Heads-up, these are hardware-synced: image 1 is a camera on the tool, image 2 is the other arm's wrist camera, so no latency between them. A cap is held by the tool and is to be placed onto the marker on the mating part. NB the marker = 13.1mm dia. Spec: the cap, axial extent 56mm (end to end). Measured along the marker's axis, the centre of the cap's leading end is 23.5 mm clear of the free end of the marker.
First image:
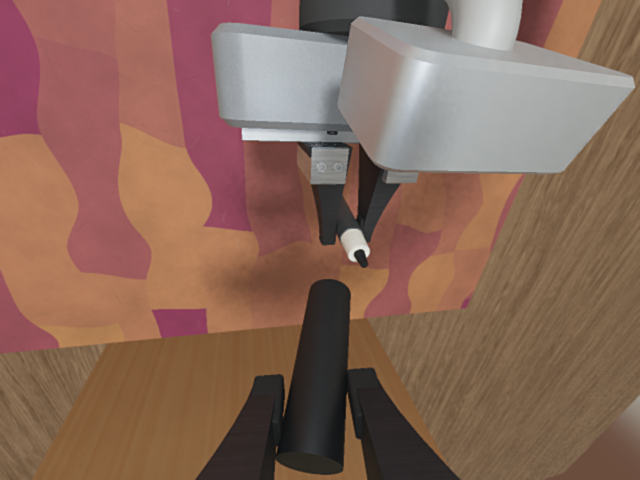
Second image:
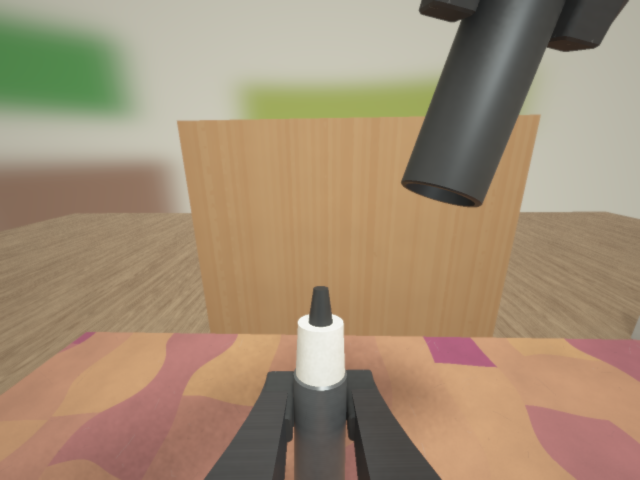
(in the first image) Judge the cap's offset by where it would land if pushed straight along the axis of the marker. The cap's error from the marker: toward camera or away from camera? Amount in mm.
Toward camera, 18.5 mm.
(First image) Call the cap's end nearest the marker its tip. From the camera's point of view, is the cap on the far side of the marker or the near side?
The near side
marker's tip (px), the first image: (364, 265)
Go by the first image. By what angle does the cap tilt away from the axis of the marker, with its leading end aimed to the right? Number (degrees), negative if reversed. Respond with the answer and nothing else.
17
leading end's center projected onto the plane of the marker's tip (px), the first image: (318, 255)
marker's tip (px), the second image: (320, 288)
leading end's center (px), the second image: (438, 195)
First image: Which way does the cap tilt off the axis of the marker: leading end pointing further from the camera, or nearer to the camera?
further
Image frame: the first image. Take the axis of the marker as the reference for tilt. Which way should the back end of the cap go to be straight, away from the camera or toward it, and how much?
Away from the camera, 8 degrees.
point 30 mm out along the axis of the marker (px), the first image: (387, 313)
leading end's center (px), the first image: (330, 293)
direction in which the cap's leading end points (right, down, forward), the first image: [0.12, -0.60, 0.79]
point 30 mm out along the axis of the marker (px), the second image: (321, 168)
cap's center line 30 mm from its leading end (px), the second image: (493, 54)
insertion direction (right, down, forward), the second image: [-0.01, 0.99, 0.12]
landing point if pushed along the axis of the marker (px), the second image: (432, 300)
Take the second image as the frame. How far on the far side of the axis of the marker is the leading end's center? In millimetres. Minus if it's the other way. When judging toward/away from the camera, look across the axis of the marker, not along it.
-3.6
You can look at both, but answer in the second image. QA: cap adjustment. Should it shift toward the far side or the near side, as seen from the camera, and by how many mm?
Far side, 3.6 mm
